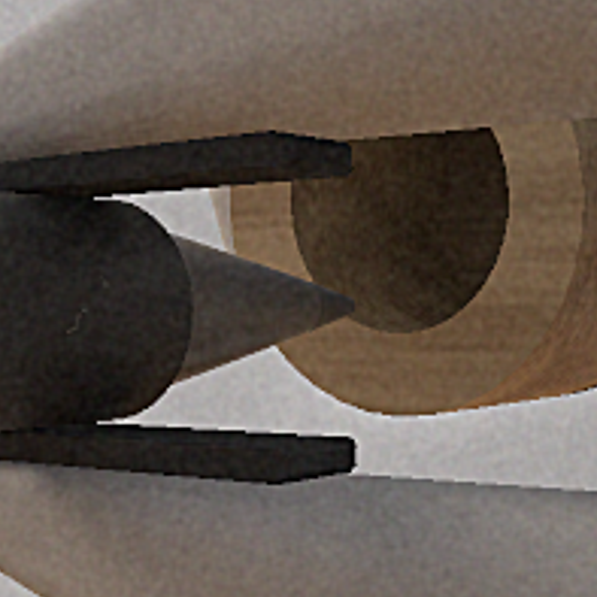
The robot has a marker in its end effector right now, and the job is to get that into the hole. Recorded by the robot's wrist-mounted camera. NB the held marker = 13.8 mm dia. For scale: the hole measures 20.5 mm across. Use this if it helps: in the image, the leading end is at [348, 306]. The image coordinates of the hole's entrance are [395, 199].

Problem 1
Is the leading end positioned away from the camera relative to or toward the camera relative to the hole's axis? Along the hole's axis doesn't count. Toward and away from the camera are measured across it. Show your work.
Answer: Leading end at [348, 306], hole at [395, 199]
Gap along the axis ≈ 2.1 mm
Pushed straight in, it lands at [360, 306]
Its miss has a component of 32.8 px away from the camera
Scale that way ≈ 10.53 px/mm
Offset = 32.8 / 10.53 = 3.1 mm
Answer: Away

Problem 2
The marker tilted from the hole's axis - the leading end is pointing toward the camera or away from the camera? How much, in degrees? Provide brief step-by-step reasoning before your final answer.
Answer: Leading end at [348, 306]
30 mm back along its center line: [128, 309]
If it were straight, that would be at [128, 308]
The difference has a component of 0.1 px toward the camera
At about 11.93 px/mm, that's 0.1 / 11.93 = 0.0 mm
Its rear end leans asin(0.0 / 30) = 0° that way
Answer: 0°

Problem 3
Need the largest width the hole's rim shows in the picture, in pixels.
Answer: 267 px

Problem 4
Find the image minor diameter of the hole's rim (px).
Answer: 217 px

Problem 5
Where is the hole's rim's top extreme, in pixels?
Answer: [394, 66]

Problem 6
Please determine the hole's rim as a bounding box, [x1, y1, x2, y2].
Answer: [291, 66, 508, 332]

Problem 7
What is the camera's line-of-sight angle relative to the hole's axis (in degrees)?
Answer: 27°
